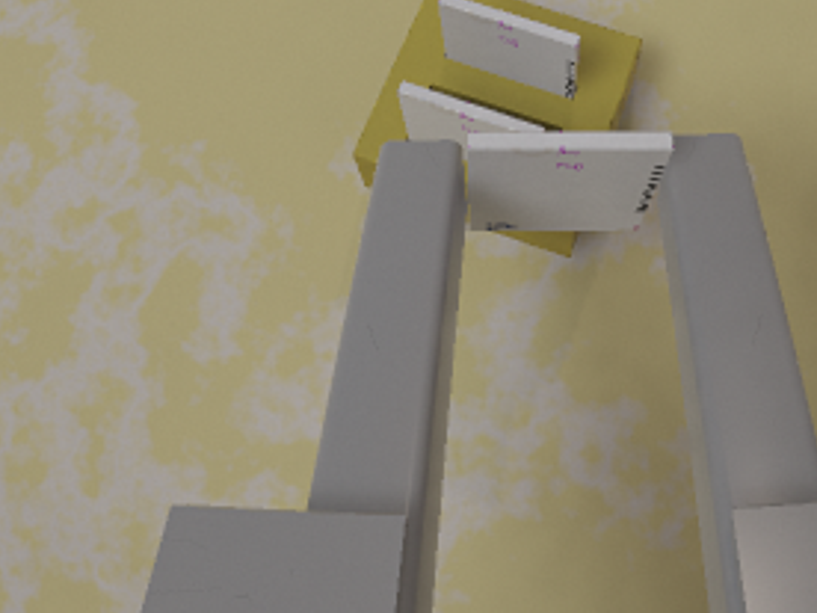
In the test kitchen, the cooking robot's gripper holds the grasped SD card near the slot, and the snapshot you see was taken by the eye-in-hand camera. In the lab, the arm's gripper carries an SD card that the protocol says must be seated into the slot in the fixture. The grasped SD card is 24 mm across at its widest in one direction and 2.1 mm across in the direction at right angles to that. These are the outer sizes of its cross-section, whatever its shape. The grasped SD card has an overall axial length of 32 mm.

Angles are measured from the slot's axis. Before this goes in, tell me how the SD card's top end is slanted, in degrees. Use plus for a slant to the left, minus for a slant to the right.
-2°

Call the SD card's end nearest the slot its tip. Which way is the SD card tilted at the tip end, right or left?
Left

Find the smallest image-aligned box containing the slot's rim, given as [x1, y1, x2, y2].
[424, 83, 562, 142]

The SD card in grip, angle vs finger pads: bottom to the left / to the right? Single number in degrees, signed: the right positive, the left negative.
-4

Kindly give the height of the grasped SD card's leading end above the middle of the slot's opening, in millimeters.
26

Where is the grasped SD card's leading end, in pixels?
(553, 224)

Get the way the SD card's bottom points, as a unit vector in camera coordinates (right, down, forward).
[-0.06, 0.42, 0.91]

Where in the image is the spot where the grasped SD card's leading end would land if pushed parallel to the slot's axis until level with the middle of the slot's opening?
(549, 274)

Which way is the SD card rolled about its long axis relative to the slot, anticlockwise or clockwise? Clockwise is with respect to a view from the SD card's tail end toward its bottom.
Anticlockwise

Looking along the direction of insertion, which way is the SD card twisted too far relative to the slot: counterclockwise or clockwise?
counterclockwise

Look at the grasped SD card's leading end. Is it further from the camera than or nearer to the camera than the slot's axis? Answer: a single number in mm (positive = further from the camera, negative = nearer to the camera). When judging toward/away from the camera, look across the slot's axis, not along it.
-30

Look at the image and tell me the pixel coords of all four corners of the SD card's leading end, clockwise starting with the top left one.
(469, 217), (636, 216), (636, 230), (469, 231)

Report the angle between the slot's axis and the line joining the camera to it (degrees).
24

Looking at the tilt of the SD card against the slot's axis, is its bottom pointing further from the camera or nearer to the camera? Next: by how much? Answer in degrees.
1 degree further

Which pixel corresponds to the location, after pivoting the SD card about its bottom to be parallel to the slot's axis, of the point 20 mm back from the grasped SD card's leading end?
(556, 173)

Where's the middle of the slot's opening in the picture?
(493, 112)

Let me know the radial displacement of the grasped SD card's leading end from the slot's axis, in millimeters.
31
